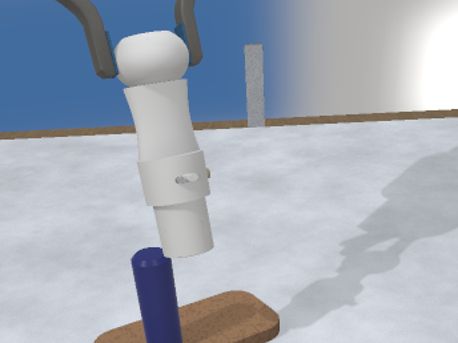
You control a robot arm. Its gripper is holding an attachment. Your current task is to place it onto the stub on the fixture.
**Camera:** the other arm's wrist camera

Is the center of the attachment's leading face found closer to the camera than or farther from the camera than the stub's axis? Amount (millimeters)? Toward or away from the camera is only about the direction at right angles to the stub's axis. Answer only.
Closer, 7.6 mm
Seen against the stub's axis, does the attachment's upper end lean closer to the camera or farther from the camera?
Farther
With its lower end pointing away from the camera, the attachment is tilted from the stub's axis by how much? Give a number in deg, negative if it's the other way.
-12
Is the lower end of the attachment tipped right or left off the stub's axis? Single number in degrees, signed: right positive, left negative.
+4
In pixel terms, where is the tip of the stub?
(150, 253)
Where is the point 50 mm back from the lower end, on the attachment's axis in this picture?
(164, 127)
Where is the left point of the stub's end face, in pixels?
(134, 255)
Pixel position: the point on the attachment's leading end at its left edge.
(163, 255)
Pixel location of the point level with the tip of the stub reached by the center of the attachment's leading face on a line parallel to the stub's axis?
(189, 256)
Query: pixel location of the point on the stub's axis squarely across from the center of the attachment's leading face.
(149, 248)
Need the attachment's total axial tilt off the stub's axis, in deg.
13°
